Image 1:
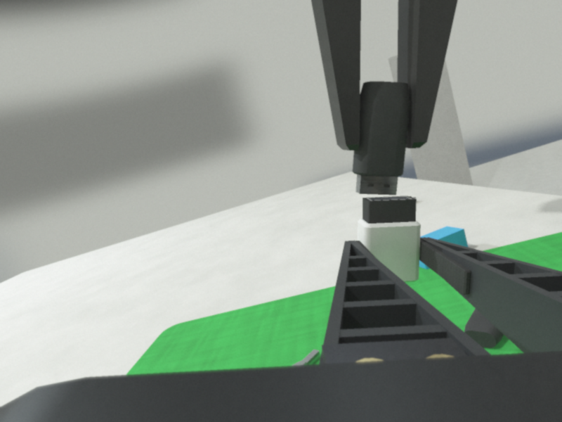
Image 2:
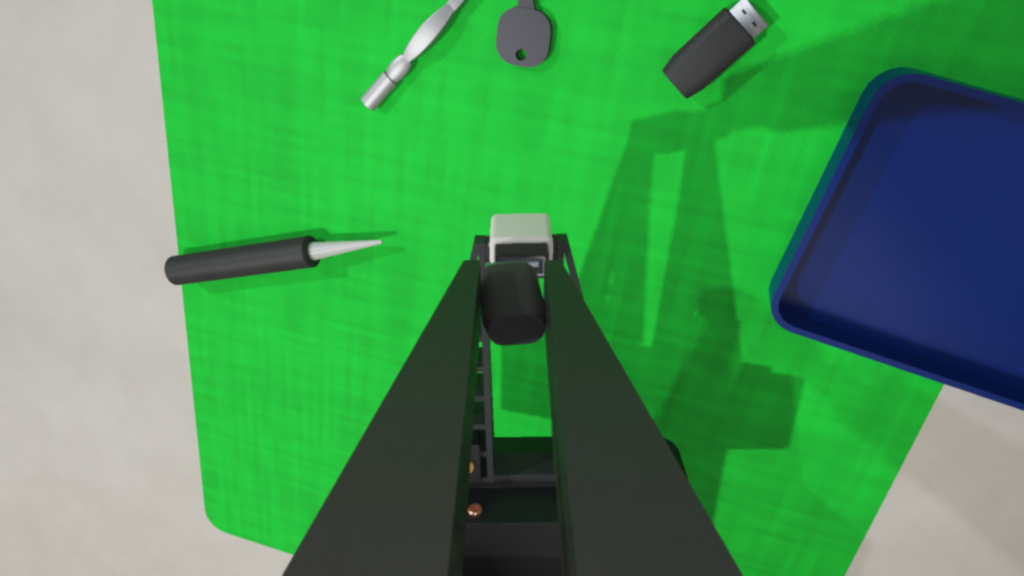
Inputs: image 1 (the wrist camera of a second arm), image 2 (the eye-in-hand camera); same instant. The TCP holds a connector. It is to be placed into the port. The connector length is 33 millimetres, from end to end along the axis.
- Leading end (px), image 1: [375, 193]
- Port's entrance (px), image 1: [388, 198]
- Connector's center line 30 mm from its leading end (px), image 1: [384, 95]
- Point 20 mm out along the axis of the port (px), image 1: [390, 134]
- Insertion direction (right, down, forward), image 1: [0.04, 0.98, 0.19]
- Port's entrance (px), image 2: [521, 266]
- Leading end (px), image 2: [506, 268]
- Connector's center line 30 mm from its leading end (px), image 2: [515, 323]
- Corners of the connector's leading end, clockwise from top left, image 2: [484, 262], [527, 259], [528, 274], [485, 277]
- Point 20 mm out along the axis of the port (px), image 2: [522, 301]
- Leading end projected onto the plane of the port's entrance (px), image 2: [506, 265]
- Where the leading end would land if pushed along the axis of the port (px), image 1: [375, 198]
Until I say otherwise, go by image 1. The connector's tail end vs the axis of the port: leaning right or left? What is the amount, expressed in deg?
Right, 4°
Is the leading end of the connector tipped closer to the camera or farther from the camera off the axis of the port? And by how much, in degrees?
Closer, 2°
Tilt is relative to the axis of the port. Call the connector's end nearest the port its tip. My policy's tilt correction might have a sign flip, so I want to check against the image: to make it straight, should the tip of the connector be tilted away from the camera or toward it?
The tip should be tilted away from the camera.
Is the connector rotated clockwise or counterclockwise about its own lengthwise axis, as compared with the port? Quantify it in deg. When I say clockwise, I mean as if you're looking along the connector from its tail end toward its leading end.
Counterclockwise, 1°
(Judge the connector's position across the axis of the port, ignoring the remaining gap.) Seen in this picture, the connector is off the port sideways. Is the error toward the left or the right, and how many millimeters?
Toward the left, 4.1 mm
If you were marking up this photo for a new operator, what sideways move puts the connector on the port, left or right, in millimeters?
Right, 4.1 mm
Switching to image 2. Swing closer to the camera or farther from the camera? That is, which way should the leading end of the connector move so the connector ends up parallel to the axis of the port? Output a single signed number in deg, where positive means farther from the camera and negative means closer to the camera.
0
